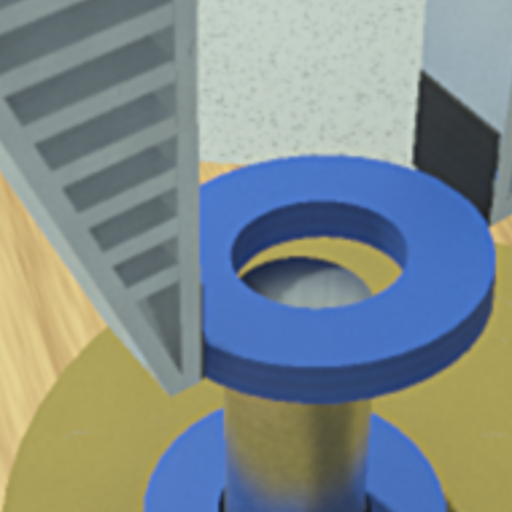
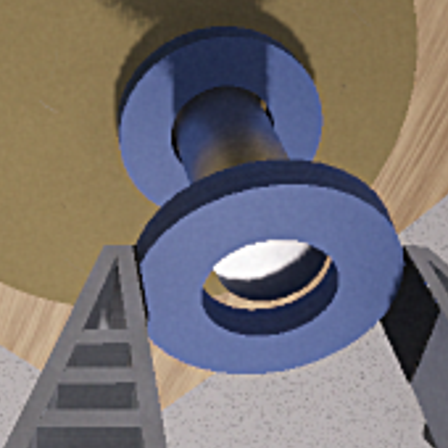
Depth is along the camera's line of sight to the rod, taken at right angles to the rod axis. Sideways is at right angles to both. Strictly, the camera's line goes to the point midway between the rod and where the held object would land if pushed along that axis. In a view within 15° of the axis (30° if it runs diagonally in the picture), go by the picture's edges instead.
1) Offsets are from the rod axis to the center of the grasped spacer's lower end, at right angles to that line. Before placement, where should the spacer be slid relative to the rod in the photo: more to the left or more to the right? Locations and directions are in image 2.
It should be slid more to the right.
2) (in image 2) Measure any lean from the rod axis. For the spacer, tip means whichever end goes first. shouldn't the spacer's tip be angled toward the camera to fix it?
no
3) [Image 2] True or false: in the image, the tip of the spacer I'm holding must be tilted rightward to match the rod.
False
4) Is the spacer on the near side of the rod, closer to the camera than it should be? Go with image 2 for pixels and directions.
Yes
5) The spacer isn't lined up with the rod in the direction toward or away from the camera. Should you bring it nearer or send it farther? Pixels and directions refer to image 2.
Farther
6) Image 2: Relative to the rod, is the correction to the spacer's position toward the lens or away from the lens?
Away from the lens
